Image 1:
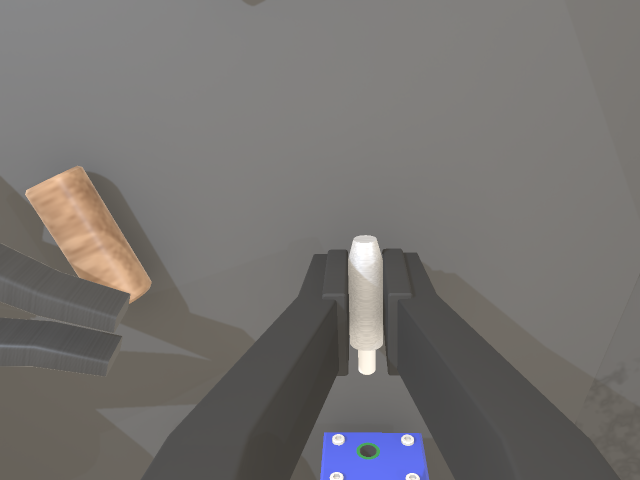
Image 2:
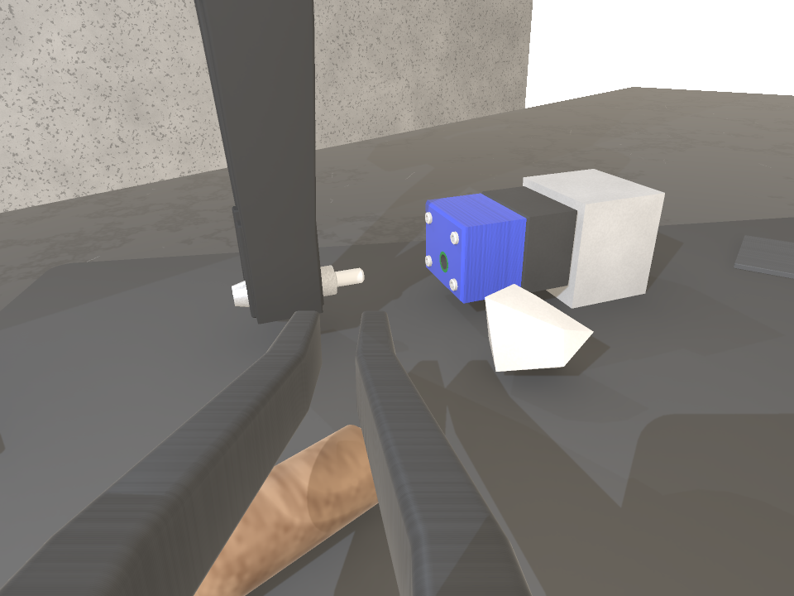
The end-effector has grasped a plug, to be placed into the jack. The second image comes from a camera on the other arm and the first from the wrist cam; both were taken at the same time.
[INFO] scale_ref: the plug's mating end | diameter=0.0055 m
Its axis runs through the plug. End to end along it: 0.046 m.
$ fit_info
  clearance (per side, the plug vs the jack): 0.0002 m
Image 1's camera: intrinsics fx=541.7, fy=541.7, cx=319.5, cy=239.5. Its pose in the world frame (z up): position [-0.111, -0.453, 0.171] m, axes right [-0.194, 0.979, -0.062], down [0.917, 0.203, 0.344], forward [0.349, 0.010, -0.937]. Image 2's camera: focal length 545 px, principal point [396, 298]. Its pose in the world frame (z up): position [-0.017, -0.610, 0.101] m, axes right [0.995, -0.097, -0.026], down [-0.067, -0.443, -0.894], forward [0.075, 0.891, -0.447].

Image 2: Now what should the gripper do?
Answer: It's lined up and straight, so slide it straight in.
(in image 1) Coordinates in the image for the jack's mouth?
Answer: [368, 450]
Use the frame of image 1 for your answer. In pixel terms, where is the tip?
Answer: [367, 371]
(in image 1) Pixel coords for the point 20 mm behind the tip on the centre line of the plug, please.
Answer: [366, 317]
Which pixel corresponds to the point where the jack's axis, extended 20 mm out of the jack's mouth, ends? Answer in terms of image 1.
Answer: [367, 402]
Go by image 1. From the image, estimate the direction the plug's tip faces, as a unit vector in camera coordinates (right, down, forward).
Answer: [0.04, 0.94, 0.34]
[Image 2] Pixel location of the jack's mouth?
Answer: [443, 262]
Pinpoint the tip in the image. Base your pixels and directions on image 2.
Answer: [362, 274]
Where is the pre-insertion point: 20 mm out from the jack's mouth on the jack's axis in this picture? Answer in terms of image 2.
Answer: [394, 270]
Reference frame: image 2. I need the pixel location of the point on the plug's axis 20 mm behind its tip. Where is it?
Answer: [308, 283]
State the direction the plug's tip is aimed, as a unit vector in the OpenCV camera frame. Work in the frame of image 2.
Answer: [0.94, -0.17, 0.28]
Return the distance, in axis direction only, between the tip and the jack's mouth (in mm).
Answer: 32.1
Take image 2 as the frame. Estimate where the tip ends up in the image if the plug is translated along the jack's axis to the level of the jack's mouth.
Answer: [443, 261]
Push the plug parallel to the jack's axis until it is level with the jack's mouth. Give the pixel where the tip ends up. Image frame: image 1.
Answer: [368, 451]
